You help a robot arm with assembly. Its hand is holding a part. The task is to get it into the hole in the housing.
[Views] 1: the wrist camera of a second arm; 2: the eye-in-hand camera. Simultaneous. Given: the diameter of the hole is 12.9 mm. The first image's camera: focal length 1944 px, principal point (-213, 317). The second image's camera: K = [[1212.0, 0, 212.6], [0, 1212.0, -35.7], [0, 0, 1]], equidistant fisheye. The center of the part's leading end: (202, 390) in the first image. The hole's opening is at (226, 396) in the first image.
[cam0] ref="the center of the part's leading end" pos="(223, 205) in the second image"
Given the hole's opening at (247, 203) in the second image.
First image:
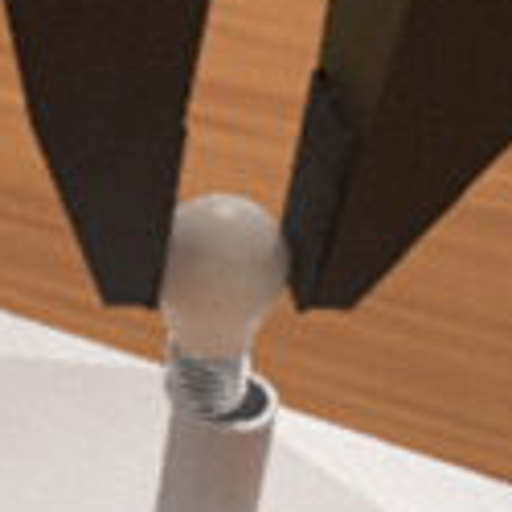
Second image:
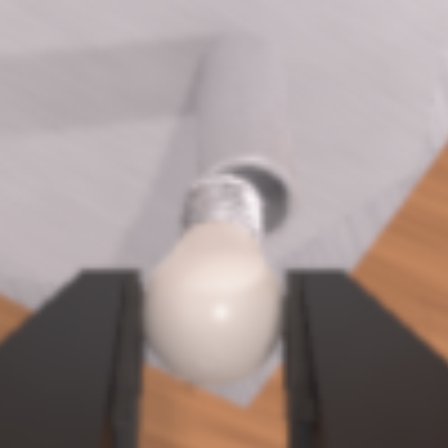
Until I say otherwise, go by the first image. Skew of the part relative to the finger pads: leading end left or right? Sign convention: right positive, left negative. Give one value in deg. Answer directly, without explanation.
+4
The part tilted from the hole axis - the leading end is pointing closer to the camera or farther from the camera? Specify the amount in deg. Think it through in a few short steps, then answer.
If it were straight, the part would be seen about 53° from end-on
It's seen about 46° from end-on
Its tail end leans 53 - 46 = 7° closer to the camera, so its leading end points farther from the camera
So: 7° farther
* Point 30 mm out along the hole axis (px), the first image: (256, 226)
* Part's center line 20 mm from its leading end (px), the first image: (215, 288)
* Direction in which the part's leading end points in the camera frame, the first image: [0.05, 0.74, 0.67]
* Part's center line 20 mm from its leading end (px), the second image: (215, 291)
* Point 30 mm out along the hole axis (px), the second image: (252, 320)
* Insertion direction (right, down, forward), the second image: [0.00, -0.32, 0.95]
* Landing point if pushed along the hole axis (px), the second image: (223, 202)
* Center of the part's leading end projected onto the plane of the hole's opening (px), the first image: (202, 394)
